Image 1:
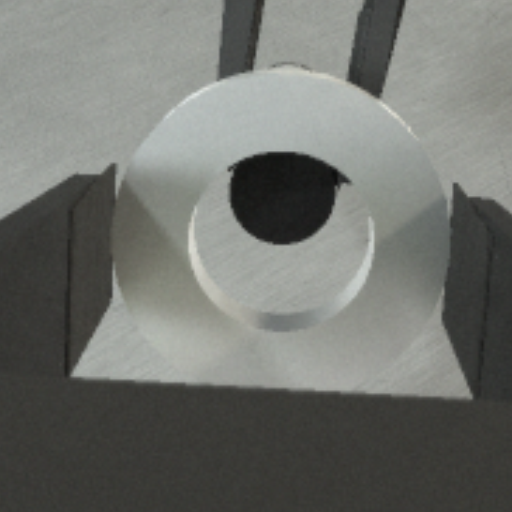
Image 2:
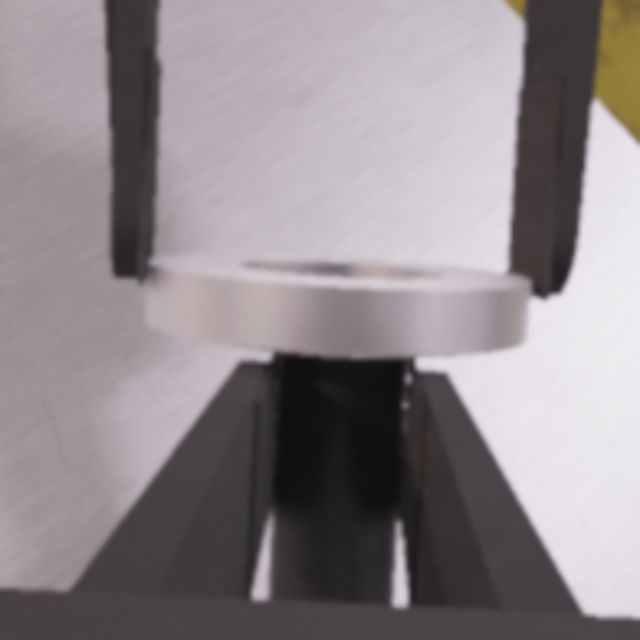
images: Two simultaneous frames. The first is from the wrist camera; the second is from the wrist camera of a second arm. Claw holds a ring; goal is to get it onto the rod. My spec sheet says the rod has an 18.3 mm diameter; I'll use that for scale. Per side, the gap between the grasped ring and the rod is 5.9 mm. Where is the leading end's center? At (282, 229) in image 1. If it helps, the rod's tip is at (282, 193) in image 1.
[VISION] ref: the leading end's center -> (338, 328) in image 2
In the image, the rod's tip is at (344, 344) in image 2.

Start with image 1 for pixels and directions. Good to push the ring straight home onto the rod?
Not yet. Shift the ring 5.9 mm up in the image. Then guide it straight on.
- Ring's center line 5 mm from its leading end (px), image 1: (281, 236)
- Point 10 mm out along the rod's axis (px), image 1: (281, 206)
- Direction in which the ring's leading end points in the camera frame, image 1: [-0.01, -0.15, 0.99]
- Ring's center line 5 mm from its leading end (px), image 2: (340, 294)
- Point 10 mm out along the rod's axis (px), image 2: (348, 274)
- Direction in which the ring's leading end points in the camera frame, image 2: [-0.06, 1.00, 0.08]
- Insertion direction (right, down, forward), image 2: [-0.06, 1.00, 0.08]
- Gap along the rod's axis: 1.5 mm
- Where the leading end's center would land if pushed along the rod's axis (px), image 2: (338, 338)
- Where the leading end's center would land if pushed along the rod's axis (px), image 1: (282, 226)
